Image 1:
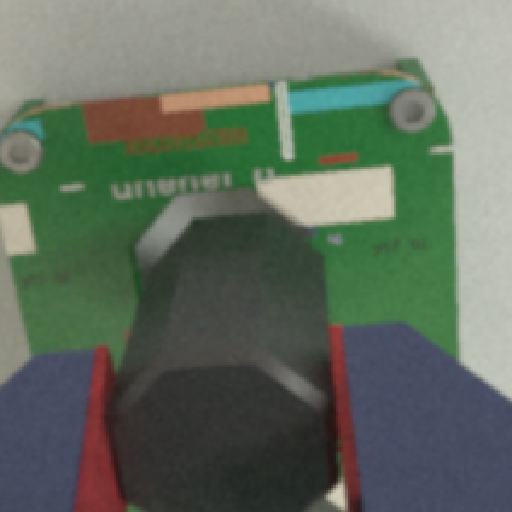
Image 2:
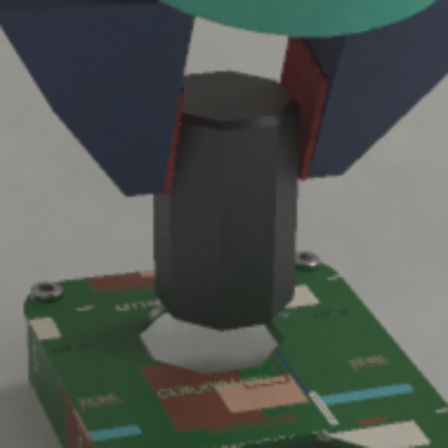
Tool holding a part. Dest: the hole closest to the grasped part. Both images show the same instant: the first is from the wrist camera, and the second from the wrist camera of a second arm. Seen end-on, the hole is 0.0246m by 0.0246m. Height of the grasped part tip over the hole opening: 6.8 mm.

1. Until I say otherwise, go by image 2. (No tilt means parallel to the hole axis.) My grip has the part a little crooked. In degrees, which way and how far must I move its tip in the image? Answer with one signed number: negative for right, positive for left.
2°

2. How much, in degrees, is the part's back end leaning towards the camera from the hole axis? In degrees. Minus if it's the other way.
-1

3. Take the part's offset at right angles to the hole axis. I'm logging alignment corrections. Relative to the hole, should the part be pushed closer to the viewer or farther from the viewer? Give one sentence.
It should be pushed closer to the viewer.

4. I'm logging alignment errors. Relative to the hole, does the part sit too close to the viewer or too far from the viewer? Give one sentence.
It sits too far from the viewer.

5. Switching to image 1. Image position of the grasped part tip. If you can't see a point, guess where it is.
(240, 291)

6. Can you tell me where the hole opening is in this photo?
(223, 272)

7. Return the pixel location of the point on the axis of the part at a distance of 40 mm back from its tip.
(222, 456)

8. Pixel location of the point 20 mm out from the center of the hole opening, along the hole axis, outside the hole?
(217, 338)

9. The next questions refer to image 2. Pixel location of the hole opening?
(209, 334)

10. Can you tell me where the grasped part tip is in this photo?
(224, 300)

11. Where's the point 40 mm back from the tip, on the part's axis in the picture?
(226, 95)

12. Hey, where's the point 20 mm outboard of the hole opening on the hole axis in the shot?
(212, 238)

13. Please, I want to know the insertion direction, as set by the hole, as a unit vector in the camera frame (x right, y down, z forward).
[-0.10, 0.81, 0.58]

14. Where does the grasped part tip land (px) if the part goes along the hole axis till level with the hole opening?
(222, 332)

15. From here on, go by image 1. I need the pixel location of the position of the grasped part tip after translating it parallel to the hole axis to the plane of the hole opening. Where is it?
(241, 270)
